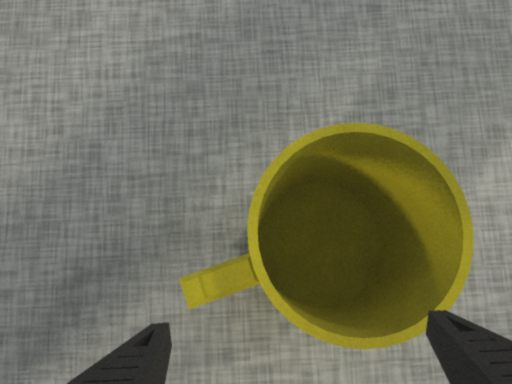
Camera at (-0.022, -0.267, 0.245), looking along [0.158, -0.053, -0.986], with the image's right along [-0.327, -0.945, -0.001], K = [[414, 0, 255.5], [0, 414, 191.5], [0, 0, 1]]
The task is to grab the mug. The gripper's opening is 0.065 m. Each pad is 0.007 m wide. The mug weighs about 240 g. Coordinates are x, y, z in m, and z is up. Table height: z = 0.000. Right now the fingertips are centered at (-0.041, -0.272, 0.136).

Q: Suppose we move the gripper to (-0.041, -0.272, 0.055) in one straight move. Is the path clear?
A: No.

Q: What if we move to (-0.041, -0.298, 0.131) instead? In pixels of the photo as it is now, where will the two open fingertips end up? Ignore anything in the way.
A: (266, 298) and (507, 287)

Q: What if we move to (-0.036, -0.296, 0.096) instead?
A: (253, 277) and (437, 269)
